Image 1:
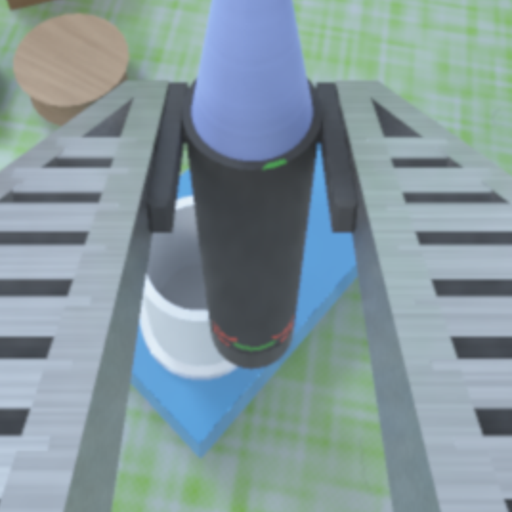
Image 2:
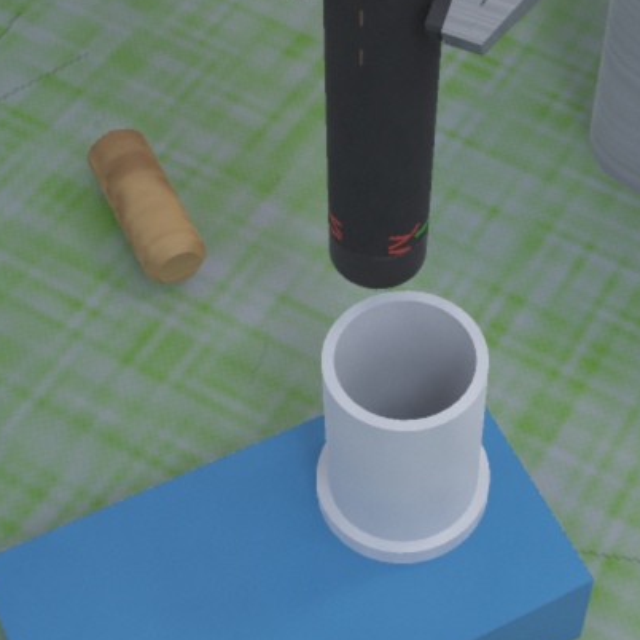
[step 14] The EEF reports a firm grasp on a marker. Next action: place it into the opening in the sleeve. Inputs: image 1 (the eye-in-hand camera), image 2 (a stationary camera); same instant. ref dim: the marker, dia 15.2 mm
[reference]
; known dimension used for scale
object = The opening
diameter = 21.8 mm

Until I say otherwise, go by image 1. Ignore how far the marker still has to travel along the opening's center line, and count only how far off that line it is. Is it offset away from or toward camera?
Toward
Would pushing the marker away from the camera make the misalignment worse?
No
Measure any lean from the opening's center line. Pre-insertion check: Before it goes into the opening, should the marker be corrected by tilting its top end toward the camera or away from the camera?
Its top end should be tilted 4° toward the camera.
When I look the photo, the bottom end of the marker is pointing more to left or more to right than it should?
right
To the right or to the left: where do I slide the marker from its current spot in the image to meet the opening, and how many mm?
To the left, 10.4 mm
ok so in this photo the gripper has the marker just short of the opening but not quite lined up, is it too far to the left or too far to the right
too far to the right
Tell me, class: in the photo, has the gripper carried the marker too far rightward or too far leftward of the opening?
It has carried it too far rightward.
